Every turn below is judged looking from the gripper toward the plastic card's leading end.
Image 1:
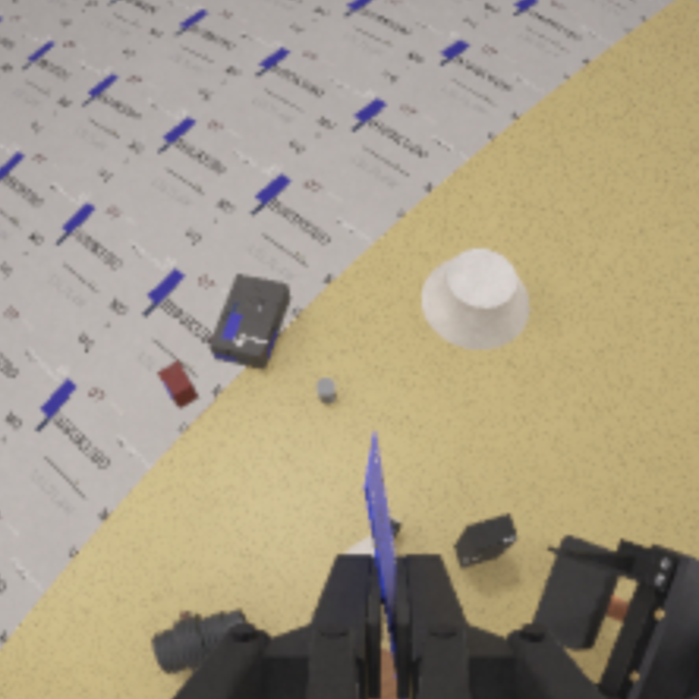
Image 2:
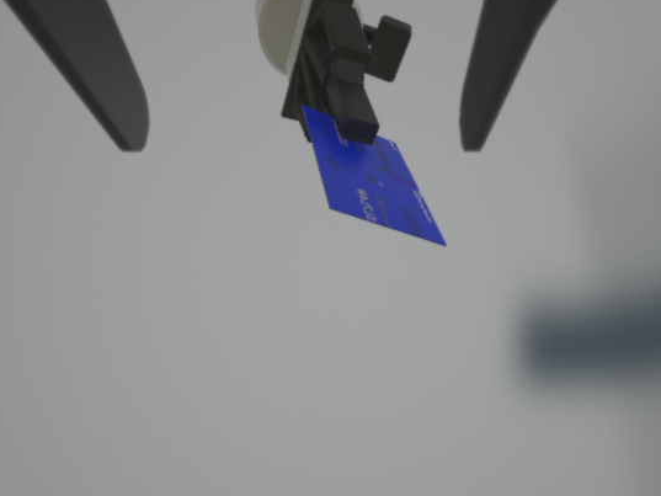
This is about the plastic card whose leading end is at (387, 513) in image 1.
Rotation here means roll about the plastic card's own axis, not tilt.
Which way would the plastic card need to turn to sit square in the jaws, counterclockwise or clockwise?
clockwise
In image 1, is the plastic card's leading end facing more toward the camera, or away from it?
away
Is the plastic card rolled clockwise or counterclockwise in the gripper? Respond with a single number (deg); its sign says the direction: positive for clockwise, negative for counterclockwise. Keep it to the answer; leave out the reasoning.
-9
